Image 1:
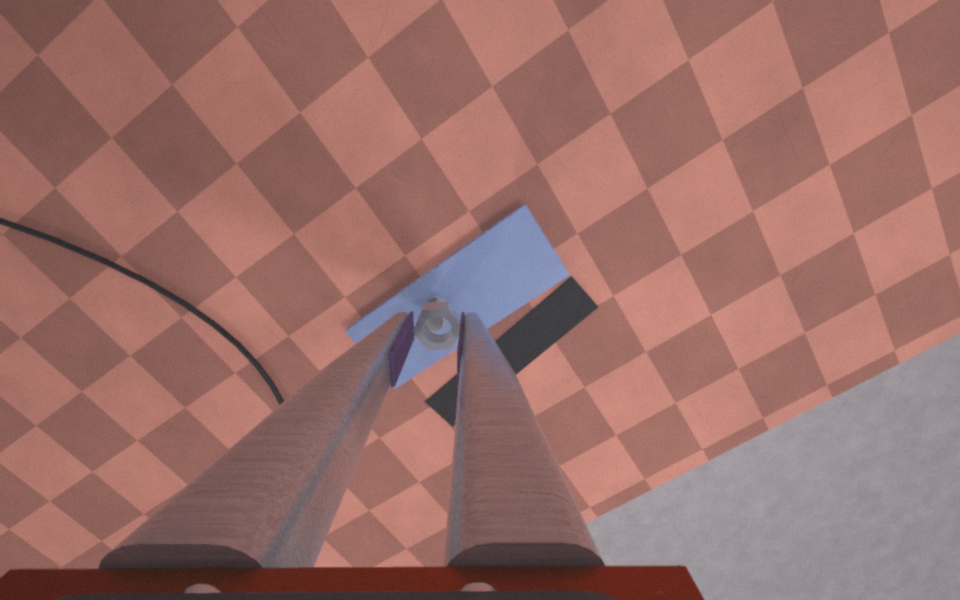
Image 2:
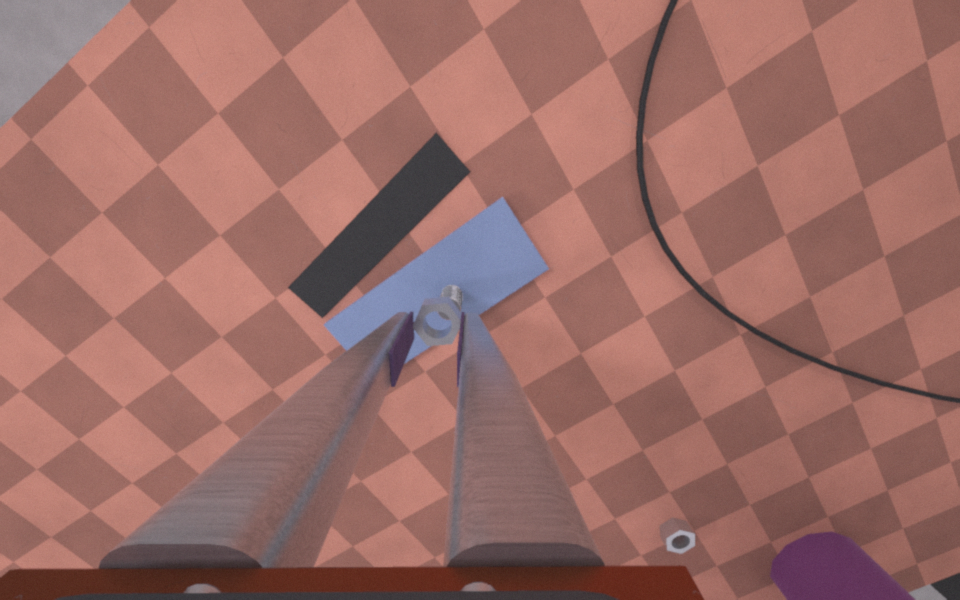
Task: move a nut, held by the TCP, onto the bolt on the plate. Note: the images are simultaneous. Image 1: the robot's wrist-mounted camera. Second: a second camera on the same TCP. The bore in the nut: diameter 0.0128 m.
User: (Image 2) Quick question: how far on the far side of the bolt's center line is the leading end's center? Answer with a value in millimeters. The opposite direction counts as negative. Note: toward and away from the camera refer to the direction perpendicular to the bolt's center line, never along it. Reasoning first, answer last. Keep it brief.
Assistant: Image 2: leading end at [439, 317], bolt at [448, 309]
Image 1: leading end at [439, 321], bolt at [432, 321]
Let g be the gap along the axis, d the offset away from image 2's camera, and s the offset to the right in image 2
s ≈ -3.3 mm
In image 2 it looks 4.7 mm out along the axis: 0.33 g + 0.94 d + 0.03 s = 4.7
In image 1 it looks -0.7 mm out along the axis: 0.35 g - 0.93 d + 0.06 s = -0.7
Solving: g = 6.3 mm, d = 2.9 mm
Answer: +2.9
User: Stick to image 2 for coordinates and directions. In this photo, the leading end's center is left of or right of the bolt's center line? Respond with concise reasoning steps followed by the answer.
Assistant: Leading end at [439, 317], bolt at [448, 309]
Gap along the axis ≈ 6.2 mm
Pushed straight on, it lands at [440, 312]
Its miss has a component of 6.9 px left
Scale that way ≈ 2.09 px/mm
Offset = 6.9 / 2.09 = 3.3 mm
Answer: left
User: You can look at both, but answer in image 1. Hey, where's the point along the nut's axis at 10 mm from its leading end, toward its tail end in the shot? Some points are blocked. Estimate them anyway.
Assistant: [437, 329]
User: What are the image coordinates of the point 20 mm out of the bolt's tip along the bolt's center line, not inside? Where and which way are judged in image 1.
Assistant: [427, 336]
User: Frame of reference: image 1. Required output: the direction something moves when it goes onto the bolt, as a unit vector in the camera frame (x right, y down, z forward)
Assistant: [-0.02, -0.29, 0.96]
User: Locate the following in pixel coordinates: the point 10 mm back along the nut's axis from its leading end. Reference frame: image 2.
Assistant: [437, 324]
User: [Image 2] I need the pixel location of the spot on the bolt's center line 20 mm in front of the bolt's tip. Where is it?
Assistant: [445, 324]
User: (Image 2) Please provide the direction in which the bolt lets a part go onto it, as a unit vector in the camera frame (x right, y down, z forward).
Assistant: [-0.01, -0.31, 0.95]
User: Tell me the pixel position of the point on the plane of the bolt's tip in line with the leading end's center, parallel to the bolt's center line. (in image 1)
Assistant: [440, 317]
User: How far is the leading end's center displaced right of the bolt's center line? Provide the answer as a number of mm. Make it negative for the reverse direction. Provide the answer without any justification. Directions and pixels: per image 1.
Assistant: +3.2
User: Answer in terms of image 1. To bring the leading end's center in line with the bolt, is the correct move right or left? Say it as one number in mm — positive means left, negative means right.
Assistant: +3.2
